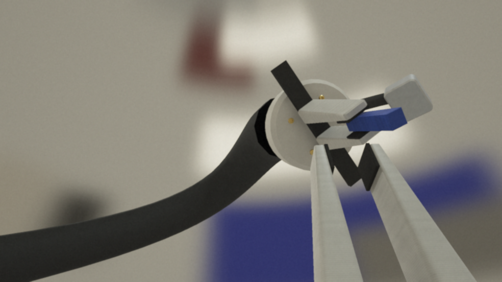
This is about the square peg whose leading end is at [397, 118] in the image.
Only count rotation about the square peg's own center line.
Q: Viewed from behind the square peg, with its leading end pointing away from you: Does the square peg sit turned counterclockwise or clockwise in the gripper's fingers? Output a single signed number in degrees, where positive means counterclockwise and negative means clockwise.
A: 11
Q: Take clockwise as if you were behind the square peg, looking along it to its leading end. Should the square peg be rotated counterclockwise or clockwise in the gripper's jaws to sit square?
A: Clockwise
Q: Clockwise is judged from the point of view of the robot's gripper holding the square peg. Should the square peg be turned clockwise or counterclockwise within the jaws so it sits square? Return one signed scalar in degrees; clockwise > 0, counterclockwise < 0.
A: 11
